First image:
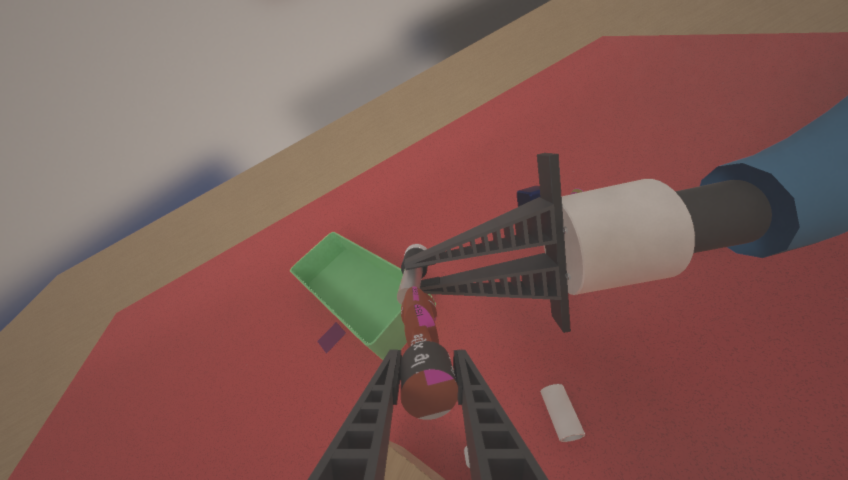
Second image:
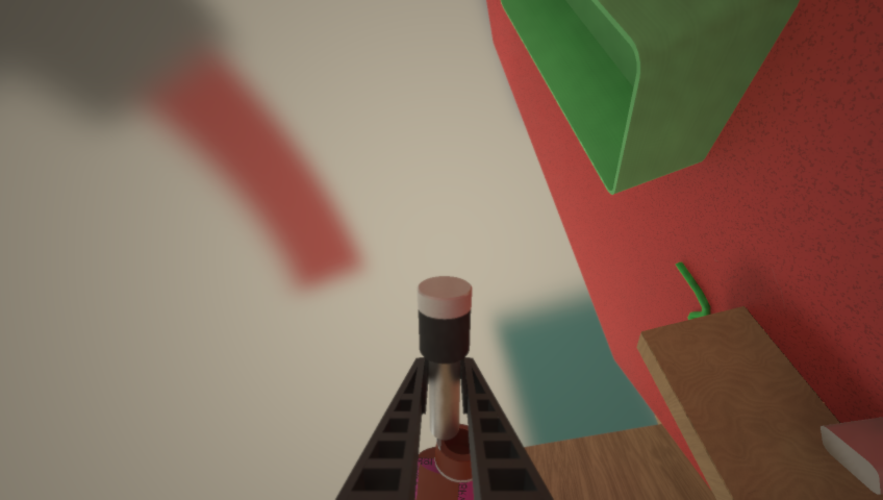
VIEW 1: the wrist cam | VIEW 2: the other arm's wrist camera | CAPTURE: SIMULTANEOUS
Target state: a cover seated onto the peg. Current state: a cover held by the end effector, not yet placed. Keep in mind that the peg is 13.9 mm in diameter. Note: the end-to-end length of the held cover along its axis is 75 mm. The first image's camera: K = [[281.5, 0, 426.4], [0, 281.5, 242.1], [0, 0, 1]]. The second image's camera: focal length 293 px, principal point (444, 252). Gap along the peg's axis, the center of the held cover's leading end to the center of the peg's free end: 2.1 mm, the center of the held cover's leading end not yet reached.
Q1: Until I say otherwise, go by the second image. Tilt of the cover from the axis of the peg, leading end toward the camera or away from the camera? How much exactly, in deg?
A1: Away, 10 degrees
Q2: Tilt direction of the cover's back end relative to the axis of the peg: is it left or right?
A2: Left
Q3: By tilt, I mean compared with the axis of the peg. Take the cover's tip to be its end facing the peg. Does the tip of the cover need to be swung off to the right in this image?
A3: No.
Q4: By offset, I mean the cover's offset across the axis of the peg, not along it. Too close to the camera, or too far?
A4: Too close.
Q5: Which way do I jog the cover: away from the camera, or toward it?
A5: away
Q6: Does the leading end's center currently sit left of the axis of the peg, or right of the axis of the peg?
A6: Right
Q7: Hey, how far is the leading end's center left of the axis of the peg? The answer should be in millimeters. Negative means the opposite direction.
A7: -7.5
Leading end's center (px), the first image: (418, 307)
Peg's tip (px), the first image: (407, 297)
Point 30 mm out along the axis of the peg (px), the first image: (400, 326)
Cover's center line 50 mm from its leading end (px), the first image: (424, 355)
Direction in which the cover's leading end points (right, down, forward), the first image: [-0.09, -0.23, 0.97]
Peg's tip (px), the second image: (444, 426)
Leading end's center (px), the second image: (460, 440)
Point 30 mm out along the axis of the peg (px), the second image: (444, 472)
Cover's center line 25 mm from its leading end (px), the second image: (455, 488)
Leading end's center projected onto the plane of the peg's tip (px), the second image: (460, 437)
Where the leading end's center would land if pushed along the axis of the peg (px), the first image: (418, 305)
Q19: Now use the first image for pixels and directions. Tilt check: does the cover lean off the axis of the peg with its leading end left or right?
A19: Left
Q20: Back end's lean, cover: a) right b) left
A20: a
